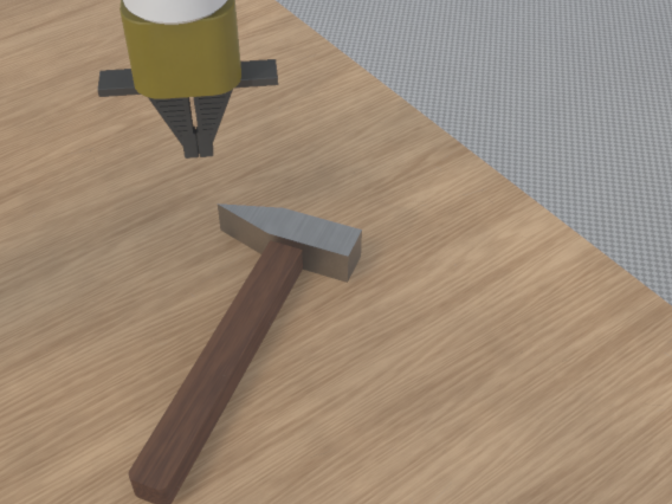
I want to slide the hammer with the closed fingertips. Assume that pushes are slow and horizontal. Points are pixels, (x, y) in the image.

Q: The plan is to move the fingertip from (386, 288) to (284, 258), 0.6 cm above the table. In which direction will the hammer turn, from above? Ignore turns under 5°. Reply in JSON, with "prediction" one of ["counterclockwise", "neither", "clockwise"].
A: {"prediction": "neither"}
